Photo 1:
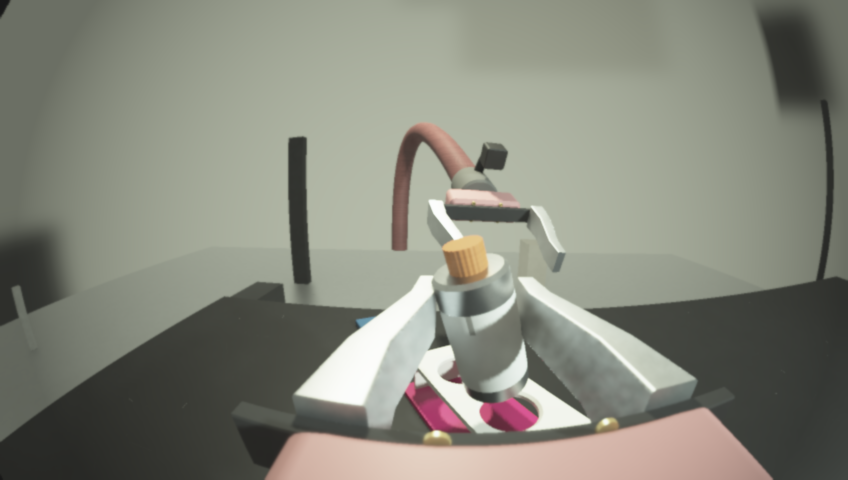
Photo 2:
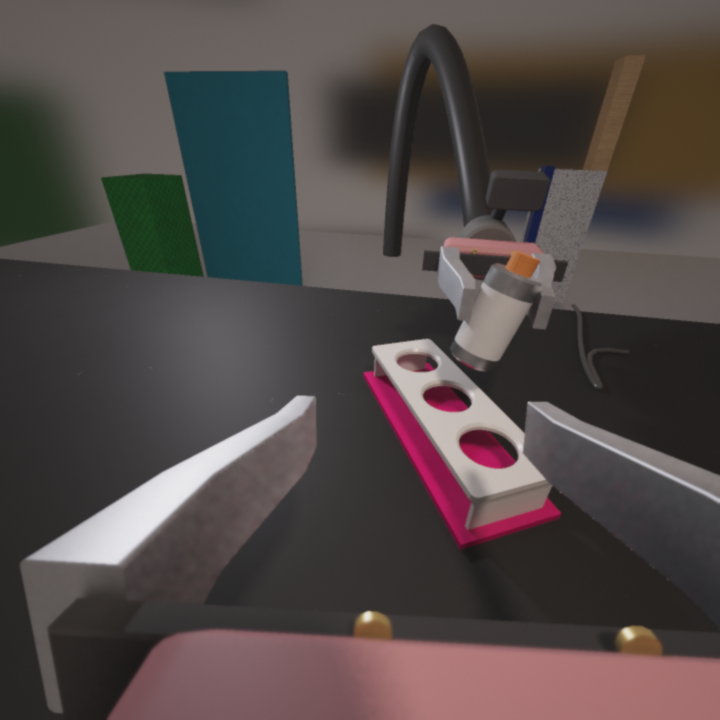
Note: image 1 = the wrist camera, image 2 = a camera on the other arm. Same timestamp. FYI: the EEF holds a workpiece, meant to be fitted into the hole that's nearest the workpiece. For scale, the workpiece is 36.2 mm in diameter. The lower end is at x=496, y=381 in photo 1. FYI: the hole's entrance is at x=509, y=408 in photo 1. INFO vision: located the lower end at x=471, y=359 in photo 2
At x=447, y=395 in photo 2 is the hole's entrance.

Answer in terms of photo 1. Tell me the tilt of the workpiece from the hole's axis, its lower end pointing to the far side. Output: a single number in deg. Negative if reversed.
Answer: 11
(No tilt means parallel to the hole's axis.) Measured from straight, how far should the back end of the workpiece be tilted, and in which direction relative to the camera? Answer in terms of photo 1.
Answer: 11°, away from the camera
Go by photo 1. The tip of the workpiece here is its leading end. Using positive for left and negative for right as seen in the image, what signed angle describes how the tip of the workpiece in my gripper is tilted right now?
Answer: -14°
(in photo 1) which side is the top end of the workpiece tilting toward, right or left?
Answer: left
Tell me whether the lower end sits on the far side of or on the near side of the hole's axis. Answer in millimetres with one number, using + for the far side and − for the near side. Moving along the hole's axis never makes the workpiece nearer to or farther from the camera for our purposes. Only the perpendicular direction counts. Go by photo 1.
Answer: -12.5
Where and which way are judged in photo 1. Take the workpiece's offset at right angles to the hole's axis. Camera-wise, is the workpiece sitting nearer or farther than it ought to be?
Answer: nearer
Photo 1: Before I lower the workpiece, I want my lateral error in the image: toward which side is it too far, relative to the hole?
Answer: The left.
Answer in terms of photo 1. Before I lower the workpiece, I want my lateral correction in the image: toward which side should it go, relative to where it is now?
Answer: The right.
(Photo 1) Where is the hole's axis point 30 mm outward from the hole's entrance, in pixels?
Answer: x=516, y=371
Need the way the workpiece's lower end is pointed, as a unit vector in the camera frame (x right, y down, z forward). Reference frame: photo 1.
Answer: [0.28, 0.92, 0.28]
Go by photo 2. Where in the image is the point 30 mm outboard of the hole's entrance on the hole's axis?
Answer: x=453, y=363
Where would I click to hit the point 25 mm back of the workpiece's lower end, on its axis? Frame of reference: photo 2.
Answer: x=486, y=331
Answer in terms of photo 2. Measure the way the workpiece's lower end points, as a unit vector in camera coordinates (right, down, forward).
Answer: [-0.32, 0.83, 0.45]
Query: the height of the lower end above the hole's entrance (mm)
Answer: 29.7 mm
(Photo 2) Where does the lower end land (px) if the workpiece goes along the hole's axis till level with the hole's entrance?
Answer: x=464, y=390
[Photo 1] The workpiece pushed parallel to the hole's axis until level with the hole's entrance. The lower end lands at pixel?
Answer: x=490, y=419
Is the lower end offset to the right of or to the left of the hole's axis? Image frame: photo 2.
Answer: right
